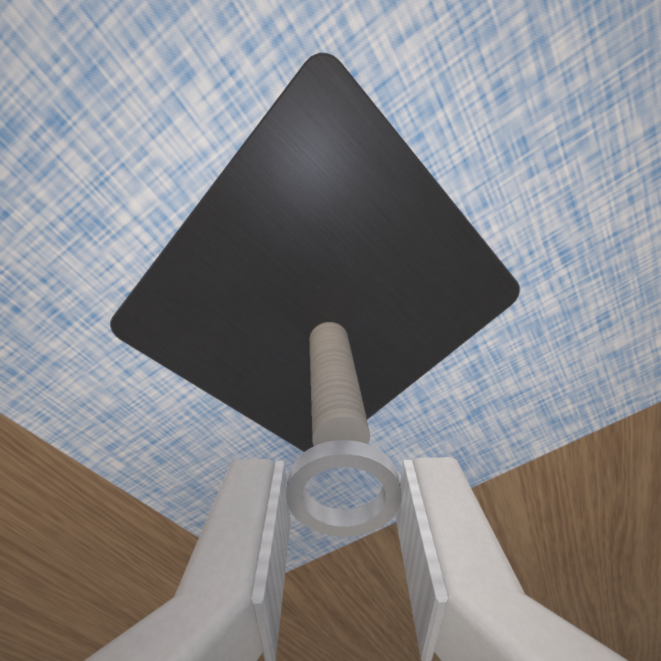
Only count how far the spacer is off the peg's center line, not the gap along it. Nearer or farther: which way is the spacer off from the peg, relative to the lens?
Nearer
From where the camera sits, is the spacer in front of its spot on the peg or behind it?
in front
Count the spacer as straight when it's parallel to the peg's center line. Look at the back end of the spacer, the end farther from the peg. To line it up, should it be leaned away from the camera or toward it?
Away
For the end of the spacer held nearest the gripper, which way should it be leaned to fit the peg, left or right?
right
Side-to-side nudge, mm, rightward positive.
0.8 mm
